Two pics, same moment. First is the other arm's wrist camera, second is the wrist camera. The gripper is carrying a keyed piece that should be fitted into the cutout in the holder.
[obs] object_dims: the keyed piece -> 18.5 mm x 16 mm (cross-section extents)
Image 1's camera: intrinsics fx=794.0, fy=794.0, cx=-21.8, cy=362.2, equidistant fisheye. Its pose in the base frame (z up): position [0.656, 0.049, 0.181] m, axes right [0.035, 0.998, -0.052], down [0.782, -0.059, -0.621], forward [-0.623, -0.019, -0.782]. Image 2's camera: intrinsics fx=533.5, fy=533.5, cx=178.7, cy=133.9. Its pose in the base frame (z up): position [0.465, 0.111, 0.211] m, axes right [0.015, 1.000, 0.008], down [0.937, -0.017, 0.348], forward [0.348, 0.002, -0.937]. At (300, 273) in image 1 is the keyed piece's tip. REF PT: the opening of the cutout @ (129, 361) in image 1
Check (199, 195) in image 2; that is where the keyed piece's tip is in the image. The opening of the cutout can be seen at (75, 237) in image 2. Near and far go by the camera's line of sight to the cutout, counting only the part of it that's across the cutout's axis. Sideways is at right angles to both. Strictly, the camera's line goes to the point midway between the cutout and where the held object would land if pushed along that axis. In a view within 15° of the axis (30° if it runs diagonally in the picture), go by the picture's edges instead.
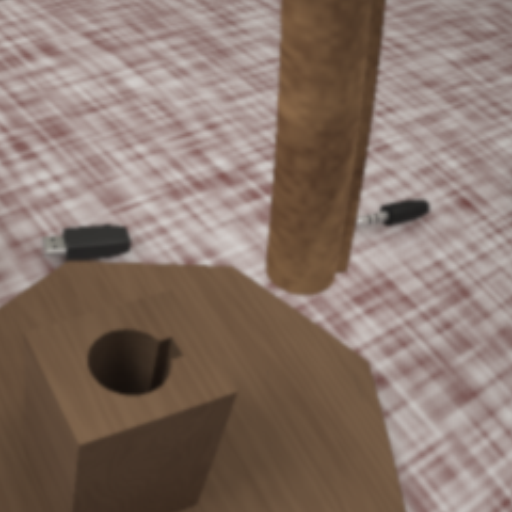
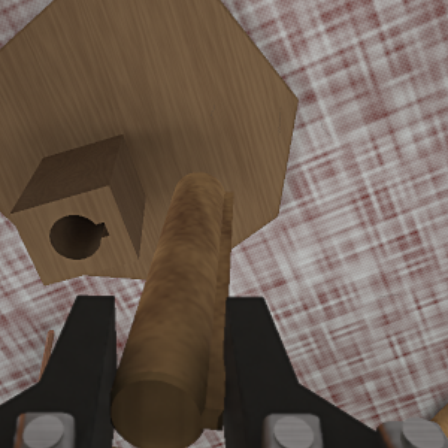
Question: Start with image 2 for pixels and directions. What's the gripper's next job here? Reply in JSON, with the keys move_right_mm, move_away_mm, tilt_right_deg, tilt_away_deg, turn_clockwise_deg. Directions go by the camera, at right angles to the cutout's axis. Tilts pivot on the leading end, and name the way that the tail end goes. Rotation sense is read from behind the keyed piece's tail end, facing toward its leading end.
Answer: {"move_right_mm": -37.8, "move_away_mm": 24.2, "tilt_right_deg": 8, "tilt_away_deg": 2, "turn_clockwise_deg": -18}
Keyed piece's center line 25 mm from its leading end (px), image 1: (311, 181)
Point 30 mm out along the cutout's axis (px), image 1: (145, 253)
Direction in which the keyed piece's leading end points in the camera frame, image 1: [0.18, 0.66, 0.73]
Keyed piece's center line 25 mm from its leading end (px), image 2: (192, 232)
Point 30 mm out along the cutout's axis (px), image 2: (56, 294)
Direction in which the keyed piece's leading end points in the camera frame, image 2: [0.12, -0.29, 0.95]
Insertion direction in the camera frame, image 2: [-0.01, -0.35, 0.94]
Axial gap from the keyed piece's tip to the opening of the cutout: 5 mm
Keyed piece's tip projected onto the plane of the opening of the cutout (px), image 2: (199, 187)
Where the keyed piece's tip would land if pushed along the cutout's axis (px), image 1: (294, 289)
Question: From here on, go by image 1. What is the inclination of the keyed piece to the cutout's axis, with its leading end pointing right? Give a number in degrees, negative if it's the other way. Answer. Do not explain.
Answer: 7.9
